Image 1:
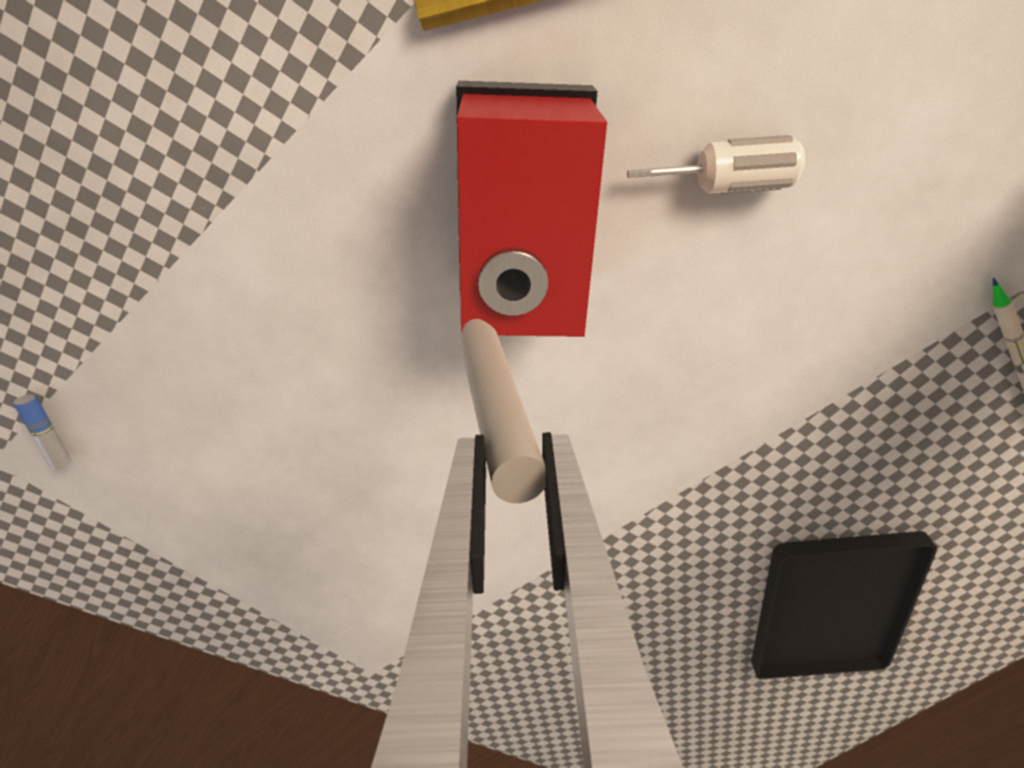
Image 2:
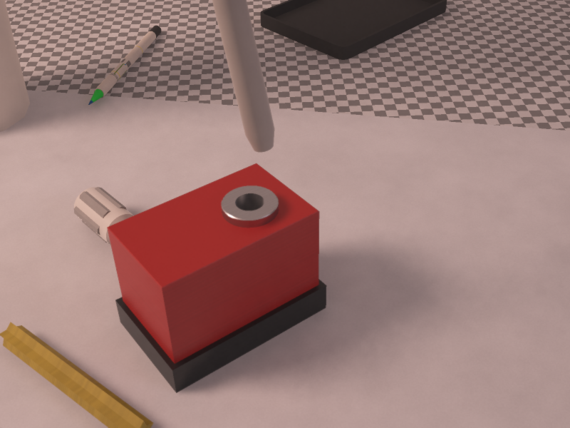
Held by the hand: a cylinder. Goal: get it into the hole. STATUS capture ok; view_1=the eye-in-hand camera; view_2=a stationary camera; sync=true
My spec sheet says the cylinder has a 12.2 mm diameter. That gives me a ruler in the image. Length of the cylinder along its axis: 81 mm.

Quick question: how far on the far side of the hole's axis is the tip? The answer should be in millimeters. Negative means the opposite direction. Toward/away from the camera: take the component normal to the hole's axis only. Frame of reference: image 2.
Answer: -11

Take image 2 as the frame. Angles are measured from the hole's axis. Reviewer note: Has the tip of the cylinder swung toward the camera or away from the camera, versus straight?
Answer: The tip has swung 4° toward the camera.

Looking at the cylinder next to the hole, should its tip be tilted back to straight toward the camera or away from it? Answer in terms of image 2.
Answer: Its tip should be tilted back away from the camera.

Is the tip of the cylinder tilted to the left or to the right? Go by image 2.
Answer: The tip is tilted to the right.

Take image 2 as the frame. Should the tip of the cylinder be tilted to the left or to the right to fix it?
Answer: The tip should be tilted to the left.
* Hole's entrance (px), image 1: (513, 285)
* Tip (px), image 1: (476, 331)
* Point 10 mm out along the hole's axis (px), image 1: (514, 296)
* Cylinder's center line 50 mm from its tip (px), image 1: (498, 407)
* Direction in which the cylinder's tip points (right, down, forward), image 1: [-0.18, -0.46, 0.87]
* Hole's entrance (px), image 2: (249, 201)
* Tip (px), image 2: (263, 146)
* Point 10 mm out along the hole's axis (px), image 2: (248, 184)
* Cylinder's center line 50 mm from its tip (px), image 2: (236, 31)
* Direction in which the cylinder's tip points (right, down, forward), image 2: [0.18, 0.81, 0.56]
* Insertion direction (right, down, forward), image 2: [0.02, 0.79, 0.62]
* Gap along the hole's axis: 36 mm
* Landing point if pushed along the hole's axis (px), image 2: (266, 215)
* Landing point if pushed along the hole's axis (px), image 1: (478, 284)

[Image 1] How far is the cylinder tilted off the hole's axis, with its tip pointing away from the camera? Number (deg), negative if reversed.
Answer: 6

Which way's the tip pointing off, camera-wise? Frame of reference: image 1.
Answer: Away from the camera.
